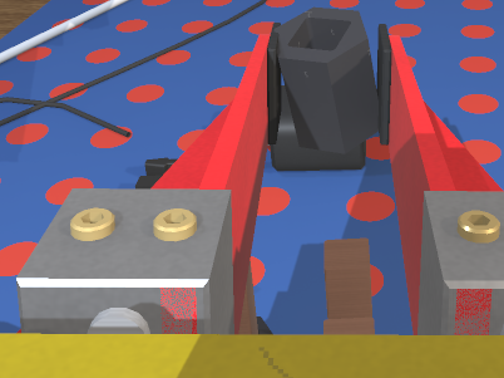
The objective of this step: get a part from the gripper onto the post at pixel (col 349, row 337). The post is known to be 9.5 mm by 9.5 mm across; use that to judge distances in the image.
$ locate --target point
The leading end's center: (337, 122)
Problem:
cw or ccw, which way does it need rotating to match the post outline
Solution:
ccw

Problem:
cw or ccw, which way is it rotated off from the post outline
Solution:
cw
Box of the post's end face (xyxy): [322, 316, 376, 359]

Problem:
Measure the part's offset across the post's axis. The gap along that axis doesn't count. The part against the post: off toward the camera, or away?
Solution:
away

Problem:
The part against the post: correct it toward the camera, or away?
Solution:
toward the camera

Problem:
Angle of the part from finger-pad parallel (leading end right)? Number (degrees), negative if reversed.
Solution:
10
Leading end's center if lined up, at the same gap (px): (341, 215)
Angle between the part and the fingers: 74 deg
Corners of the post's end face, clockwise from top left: (323, 319), (373, 316), (376, 356), (322, 359)

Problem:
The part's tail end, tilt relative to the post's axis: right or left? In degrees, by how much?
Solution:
Left, 6 deg

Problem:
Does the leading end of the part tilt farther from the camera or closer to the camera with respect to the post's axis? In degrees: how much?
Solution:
Farther, 10 deg
